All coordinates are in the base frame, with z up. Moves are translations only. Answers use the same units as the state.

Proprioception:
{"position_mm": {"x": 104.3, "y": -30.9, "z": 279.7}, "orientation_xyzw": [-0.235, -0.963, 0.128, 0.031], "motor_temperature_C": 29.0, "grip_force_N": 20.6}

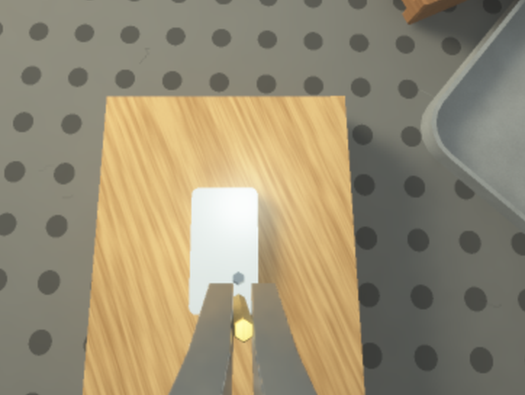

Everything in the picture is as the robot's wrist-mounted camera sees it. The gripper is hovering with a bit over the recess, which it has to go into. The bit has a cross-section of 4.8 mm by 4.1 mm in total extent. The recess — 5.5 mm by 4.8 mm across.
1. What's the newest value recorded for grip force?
20.6 N
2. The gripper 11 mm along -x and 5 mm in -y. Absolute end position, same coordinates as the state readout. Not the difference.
{"x": 93.3, "y": -35.9, "z": 279.7}
